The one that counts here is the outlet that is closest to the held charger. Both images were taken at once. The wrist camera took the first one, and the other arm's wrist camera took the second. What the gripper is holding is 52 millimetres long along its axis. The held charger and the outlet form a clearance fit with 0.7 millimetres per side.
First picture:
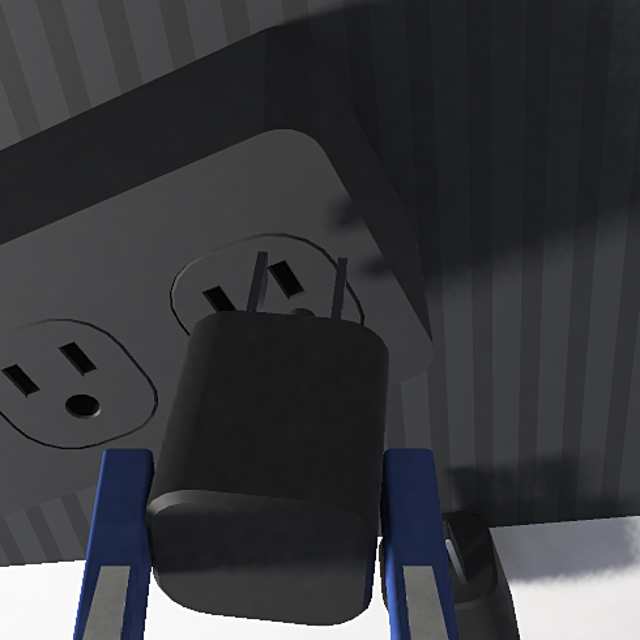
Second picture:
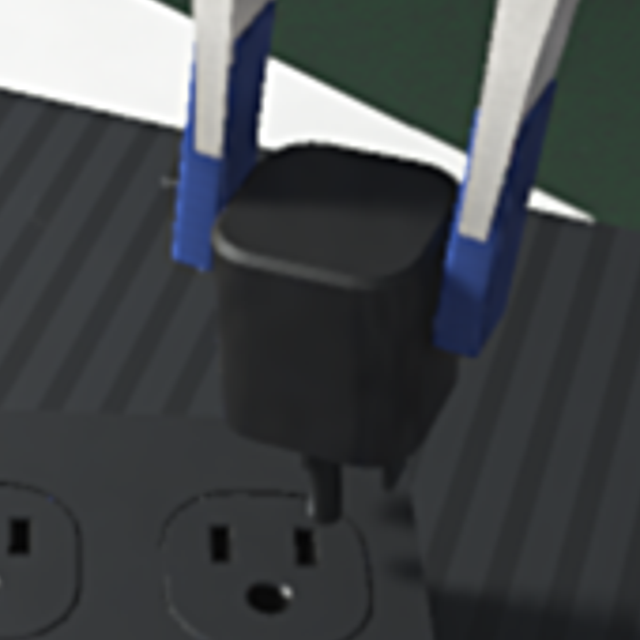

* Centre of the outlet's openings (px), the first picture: [268, 312]
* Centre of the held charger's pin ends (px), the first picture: [302, 290]
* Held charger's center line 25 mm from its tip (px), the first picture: [284, 408]
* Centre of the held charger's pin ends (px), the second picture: [341, 490]
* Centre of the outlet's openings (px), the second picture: [266, 568]
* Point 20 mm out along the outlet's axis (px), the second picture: [281, 469]
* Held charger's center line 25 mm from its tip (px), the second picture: [339, 361]
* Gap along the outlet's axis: 8.4 mm
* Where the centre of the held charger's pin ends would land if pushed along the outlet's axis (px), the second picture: [334, 531]
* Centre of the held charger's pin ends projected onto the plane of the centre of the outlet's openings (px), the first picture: [301, 258]

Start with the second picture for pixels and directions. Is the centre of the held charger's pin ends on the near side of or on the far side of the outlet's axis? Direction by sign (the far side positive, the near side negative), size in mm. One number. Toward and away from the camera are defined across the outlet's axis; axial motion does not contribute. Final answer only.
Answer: 10.2

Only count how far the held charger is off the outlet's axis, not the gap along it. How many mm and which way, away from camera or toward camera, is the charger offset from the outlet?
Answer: 10.2 mm away from the camera.

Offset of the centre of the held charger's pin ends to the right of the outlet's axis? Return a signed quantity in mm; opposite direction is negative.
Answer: 9.0

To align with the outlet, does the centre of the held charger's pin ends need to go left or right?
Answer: Left

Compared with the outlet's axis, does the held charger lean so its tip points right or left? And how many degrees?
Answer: 8 deg right

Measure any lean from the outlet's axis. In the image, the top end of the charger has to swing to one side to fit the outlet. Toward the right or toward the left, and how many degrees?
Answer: Toward the right, 8°

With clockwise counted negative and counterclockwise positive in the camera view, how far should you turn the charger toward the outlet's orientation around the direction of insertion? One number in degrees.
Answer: +26°

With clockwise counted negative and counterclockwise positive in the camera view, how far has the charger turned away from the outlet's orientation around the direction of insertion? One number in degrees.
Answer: -26°

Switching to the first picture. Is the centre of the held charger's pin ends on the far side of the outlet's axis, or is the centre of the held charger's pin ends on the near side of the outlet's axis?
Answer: Near side

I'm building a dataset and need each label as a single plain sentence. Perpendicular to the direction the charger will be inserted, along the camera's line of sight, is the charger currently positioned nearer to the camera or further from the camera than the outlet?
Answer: It is positioned nearer to the camera.

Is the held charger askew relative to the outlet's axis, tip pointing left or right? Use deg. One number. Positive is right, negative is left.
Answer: 7
